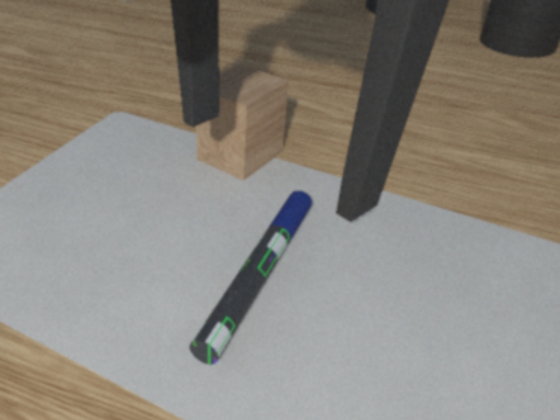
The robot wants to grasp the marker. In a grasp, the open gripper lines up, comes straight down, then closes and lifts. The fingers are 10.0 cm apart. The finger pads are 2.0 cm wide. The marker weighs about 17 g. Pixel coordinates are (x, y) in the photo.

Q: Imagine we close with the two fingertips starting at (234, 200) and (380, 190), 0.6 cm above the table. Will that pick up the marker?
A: No.
